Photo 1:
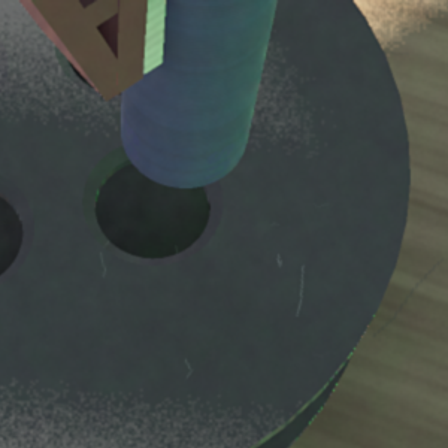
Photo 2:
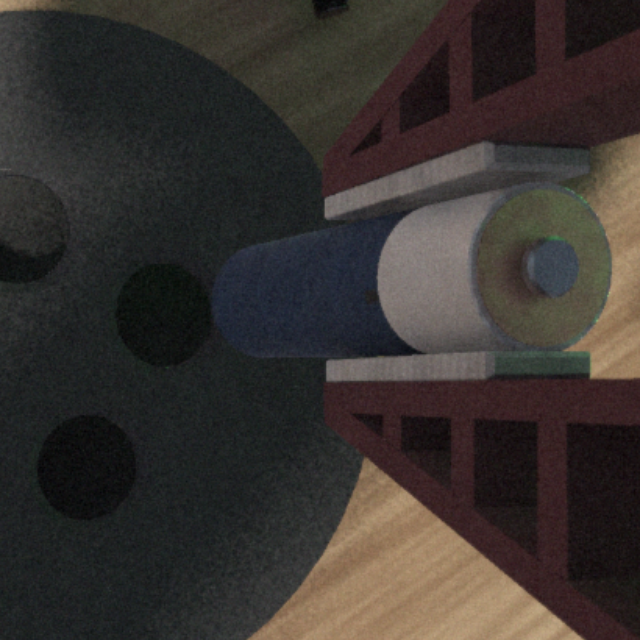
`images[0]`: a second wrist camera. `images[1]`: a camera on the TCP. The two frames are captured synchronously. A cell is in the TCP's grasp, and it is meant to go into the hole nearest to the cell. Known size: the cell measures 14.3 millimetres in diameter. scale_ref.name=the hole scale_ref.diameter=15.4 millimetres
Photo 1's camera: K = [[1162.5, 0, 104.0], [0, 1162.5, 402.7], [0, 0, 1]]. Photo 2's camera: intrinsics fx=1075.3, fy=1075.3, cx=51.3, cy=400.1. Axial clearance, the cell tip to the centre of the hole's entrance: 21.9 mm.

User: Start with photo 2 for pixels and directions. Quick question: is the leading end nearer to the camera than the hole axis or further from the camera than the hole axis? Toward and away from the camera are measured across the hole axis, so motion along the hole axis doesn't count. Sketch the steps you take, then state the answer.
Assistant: Photo 2: leading end at (262, 301), hole at (168, 314)
Photo 1: leading end at (184, 132), hole at (152, 201)
Let g be the gap along the axis, d the offset away from photo 2's camera, and s the offset downward in photo 2
s ≈ 0.3 mm
In photo 2 it looks 11.9 mm out along the axis: 0.36 g + 0.93 d = 11.9
In photo 1 it looks 7.8 mm out along the axis: 0.48 g - 0.56 d - 0.68 s = 7.8
Solving: g = 21.8 mm, d = 4.4 mm
=> Further

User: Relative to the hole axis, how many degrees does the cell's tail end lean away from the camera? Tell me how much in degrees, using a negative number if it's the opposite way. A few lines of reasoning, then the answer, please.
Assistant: If it were straight, the cell would be seen about 26° from end-on
It's seen about 27° from end-on
Its tail end leans 27 - 26 = 1° further from the camera, so its leading end points nearer to the camera
=> 1

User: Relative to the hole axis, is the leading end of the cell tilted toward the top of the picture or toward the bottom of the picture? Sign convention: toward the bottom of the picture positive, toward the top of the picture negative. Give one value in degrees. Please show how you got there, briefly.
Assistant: Leading end at (262, 301)
50 mm back along its center line: (544, 268)
If it were straight, that would be at (533, 258)
The difference has a component of 11.2 px toward the bottom of the picture
At about 12.23 px/mm, that's 11.2 / 12.23 = 0.9 mm
Its tail end leans asin(0.9 / 50) = 1° that way, so its leading end points toward the top of the picture
=> -1
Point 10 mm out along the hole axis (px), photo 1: (155, 162)
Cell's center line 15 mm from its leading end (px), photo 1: (192, 56)
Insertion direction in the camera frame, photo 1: [0.01, 0.32, 0.95]
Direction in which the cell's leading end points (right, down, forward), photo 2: [-0.28, -0.03, 0.96]
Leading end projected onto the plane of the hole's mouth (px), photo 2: (195, 311)
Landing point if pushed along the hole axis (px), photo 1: (175, 222)

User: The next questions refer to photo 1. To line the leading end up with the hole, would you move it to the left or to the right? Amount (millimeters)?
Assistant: 3.1 mm left

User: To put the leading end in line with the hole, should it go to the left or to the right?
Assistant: Left
